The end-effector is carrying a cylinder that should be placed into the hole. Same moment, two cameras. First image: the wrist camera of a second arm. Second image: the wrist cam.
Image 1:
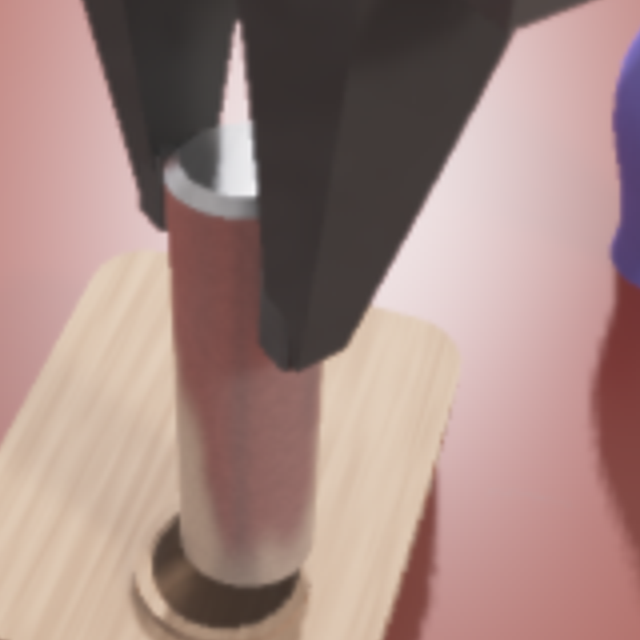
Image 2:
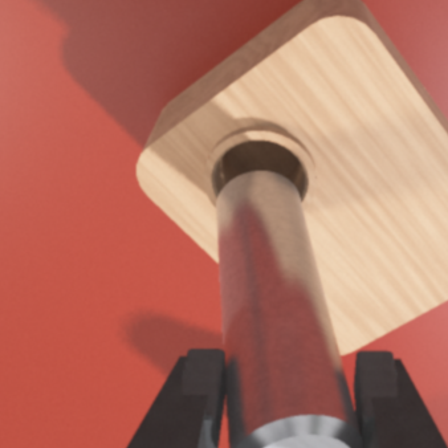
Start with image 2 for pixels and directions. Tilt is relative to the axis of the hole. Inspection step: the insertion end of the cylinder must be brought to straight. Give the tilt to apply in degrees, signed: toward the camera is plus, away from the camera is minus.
-2°
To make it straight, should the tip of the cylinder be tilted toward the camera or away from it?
The tip should be tilted 2° away from the camera.
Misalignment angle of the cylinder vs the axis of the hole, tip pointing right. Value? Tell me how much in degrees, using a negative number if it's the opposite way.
-9
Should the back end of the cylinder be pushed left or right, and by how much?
Left, 9°
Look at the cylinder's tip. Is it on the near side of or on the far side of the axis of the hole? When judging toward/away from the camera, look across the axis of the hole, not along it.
Far side
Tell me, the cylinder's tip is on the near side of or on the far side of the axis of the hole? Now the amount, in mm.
Far side, 4 mm
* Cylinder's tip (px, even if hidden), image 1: (247, 543)
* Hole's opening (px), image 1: (223, 563)
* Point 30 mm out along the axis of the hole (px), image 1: (231, 455)
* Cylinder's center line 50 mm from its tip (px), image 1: (248, 304)
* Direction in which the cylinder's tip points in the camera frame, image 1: [0.09, 0.76, 0.65]
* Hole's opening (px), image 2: (260, 181)
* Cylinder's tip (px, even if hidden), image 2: (257, 202)
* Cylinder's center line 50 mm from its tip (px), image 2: (280, 351)
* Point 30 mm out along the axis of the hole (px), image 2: (252, 251)
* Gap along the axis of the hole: 3 mm
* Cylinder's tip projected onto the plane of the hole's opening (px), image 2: (258, 195)
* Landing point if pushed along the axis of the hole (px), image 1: (246, 554)
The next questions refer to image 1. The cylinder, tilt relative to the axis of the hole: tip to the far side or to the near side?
Near side
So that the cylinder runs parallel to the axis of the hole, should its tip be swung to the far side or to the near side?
Far side
